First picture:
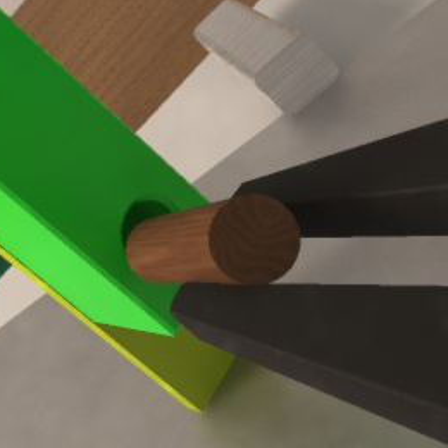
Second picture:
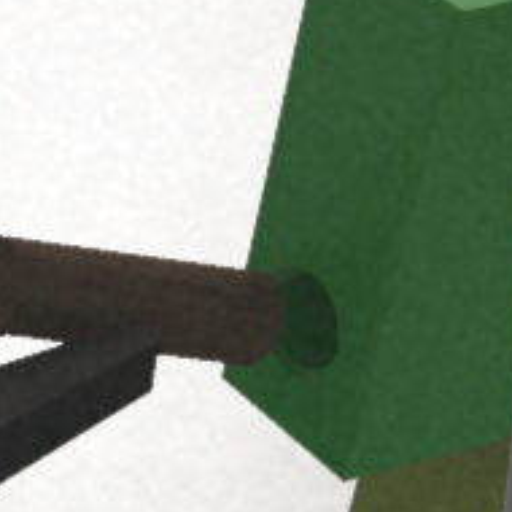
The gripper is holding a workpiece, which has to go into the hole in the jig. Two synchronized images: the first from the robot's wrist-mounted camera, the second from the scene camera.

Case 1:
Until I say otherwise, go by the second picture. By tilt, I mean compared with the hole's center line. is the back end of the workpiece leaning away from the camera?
no
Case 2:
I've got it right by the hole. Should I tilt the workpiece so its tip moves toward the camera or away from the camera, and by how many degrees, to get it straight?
Tip toward the camera, 4°
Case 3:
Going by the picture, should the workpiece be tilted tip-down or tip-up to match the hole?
tip-up
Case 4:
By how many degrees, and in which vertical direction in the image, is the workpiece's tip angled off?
18° down
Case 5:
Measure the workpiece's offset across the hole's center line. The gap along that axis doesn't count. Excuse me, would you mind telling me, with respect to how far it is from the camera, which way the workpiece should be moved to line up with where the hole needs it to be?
Nearer the camera
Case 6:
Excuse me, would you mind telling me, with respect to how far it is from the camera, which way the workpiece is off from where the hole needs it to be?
Too far from the camera
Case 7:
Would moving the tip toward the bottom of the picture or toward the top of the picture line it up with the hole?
down
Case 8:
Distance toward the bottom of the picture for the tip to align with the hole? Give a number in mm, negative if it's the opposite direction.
+2.3
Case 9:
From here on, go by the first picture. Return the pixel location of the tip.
(159, 250)
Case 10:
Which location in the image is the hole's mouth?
(153, 232)
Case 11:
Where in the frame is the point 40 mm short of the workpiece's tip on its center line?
(247, 240)
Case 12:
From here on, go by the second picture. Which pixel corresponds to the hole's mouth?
(300, 323)
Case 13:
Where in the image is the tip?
(252, 318)
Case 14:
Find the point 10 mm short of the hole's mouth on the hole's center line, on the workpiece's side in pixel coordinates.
(240, 339)
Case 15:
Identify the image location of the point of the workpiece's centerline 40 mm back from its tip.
(8, 286)
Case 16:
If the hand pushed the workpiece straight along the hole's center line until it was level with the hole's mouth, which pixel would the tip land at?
(281, 311)
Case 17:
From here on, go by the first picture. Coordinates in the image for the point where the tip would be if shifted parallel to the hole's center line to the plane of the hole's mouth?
(144, 250)
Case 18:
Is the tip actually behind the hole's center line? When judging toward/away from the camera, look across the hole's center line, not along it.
no
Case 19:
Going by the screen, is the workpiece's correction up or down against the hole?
The correction is up on the screen.
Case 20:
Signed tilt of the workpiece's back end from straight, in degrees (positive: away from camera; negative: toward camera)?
-18°
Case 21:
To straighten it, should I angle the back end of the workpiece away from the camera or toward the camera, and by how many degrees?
Away from the camera, 18 degrees
